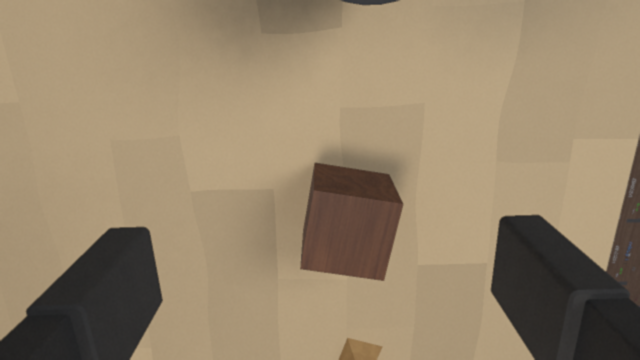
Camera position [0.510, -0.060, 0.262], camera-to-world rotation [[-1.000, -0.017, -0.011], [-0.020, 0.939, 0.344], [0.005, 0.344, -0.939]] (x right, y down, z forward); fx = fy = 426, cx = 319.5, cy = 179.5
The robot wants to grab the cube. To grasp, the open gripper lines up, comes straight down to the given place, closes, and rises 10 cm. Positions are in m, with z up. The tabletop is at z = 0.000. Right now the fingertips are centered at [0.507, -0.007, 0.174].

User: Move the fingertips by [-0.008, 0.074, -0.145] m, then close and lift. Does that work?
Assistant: Yes
